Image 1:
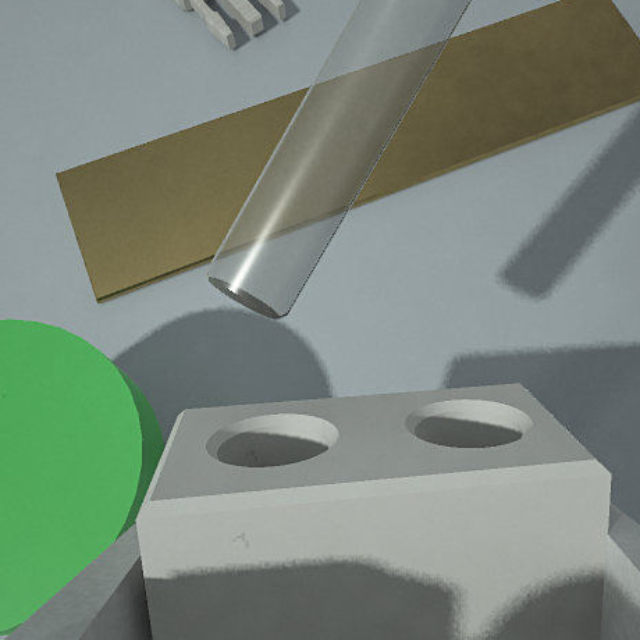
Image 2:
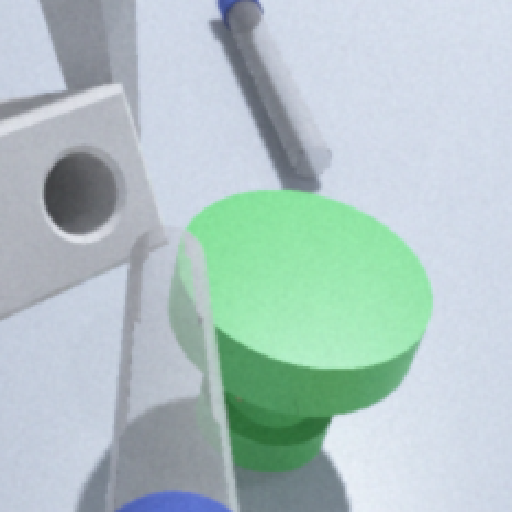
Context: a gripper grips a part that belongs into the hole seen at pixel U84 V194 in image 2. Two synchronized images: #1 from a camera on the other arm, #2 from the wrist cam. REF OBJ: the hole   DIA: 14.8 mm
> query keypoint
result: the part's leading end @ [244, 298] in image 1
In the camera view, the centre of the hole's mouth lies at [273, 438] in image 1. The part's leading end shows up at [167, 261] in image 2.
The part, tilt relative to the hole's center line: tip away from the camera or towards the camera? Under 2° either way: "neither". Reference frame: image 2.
Away

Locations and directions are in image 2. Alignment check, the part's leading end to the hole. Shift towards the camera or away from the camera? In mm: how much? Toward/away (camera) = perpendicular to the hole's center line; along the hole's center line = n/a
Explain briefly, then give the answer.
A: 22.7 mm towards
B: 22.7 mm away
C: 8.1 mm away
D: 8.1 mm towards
Image 2: tip at [167, 261], hole at [84, 194]
Image 1: tip at [244, 298], hole at [273, 438]
Let g be the gap along the axis, d the offset away from image 2's camera, and s the offset downward in image 2
s ≈ 10.2 mm
In image 2 it looks 14.3 mm out along the axis: 0.46 g + 0.89 d - 0.05 s = 14.3
In image 1 it looks 20.2 mm out along the axis: 0.92 g + 0.18 d + 0.34 s = 20.2
Solving: g = 16.6 mm, d = 8.1 mm
Answer: D
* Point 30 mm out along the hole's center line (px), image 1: [254, 208]
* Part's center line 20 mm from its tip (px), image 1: [315, 175]
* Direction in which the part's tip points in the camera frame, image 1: [-0.52, 0.85, 0.11]
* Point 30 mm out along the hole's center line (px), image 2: [174, 197]
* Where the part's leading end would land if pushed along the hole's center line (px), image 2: [119, 254]
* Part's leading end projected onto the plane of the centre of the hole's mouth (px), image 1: [254, 406]

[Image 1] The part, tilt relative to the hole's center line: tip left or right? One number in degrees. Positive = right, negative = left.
-34
